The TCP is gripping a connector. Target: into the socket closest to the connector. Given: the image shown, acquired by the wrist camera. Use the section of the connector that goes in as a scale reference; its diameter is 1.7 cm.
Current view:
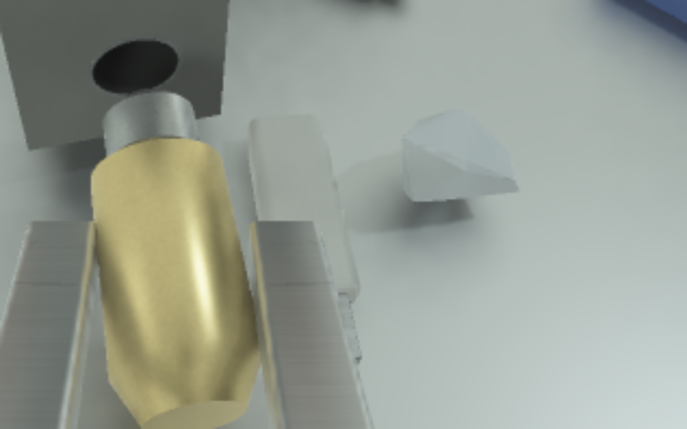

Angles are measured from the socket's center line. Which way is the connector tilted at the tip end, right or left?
Right
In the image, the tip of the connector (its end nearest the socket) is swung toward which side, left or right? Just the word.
right
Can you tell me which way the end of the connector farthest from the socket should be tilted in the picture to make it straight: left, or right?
Right
